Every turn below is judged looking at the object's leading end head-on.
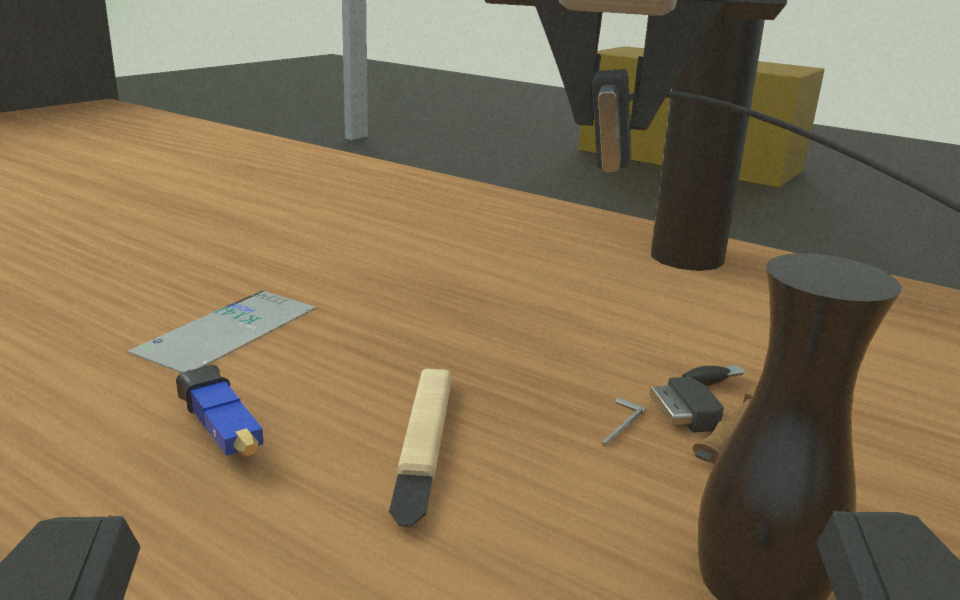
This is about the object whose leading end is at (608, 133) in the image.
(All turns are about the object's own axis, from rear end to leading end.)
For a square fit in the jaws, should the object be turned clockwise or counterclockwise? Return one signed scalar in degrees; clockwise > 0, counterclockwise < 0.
9
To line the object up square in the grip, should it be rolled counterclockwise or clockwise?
Clockwise
